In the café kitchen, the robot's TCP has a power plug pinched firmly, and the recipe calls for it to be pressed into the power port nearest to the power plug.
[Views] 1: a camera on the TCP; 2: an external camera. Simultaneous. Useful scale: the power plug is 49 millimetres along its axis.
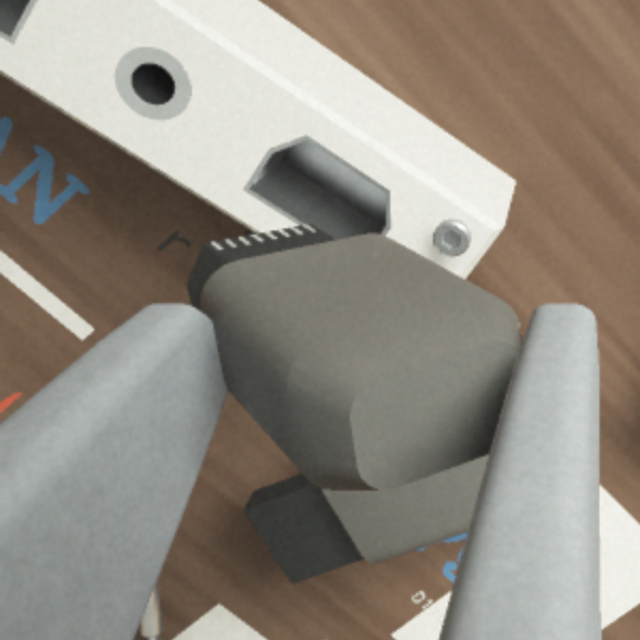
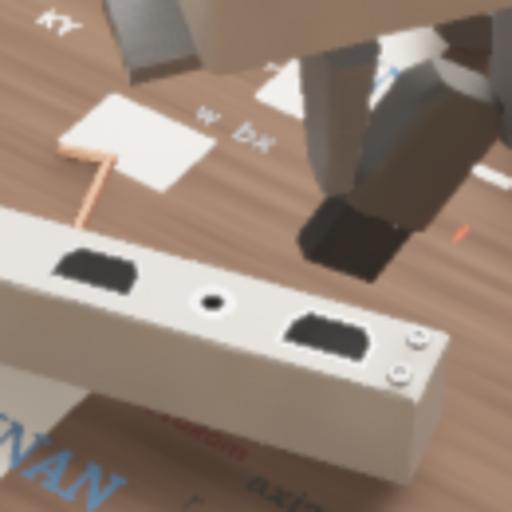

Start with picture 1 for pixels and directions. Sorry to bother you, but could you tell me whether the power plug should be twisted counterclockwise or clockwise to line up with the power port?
Clockwise
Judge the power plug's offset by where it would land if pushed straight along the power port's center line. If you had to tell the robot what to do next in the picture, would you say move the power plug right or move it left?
I'd say move it right.
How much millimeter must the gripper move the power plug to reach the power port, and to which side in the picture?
1.6 mm to the right
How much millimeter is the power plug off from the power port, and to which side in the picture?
1.6 mm to the left
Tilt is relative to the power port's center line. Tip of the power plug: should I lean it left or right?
Right.
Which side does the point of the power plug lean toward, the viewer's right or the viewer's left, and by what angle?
The viewer's left, 35°
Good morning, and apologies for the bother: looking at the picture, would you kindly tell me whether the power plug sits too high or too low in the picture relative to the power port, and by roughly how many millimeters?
Too low, by 2.2 mm
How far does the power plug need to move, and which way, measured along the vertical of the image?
2.2 mm toward the top
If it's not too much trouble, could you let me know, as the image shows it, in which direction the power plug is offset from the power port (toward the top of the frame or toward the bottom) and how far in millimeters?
Toward the bottom of the frame, 2.2 mm
